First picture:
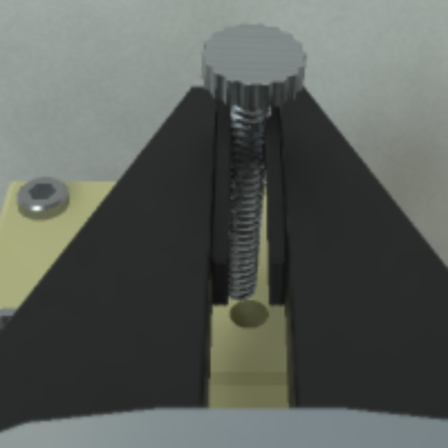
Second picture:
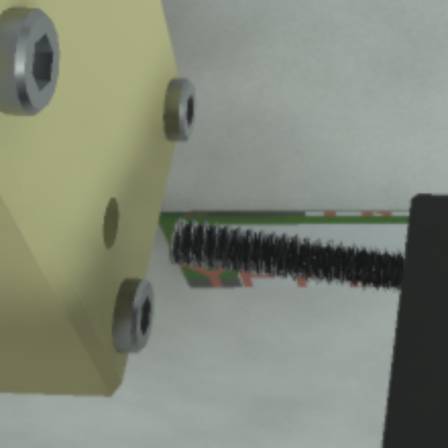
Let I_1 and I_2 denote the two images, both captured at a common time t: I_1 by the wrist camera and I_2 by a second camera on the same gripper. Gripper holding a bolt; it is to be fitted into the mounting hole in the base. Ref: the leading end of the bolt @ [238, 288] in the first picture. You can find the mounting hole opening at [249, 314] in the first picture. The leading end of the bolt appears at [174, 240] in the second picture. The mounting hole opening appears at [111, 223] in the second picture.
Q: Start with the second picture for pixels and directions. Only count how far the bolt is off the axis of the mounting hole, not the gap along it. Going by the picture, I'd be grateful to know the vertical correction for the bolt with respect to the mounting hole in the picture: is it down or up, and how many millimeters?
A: Up, 1.3 mm

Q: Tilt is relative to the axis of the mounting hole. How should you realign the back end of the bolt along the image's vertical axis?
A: Tilt it up

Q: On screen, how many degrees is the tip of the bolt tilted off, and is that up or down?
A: 5.7°, up

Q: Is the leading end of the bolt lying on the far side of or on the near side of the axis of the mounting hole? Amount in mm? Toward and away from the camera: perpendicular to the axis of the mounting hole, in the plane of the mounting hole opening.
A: near side, 2.0 mm

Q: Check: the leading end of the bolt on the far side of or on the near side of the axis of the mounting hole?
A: near side
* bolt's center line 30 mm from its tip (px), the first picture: [253, 69]
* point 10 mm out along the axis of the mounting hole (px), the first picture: [249, 247]
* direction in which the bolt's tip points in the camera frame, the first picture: [-0.05, 0.81, 0.59]
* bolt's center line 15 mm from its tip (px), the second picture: [352, 265]
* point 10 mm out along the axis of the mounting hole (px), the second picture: [227, 227]
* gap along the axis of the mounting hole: 6.0 mm
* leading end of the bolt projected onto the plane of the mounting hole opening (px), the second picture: [102, 238]
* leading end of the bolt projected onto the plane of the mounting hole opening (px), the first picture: [238, 327]
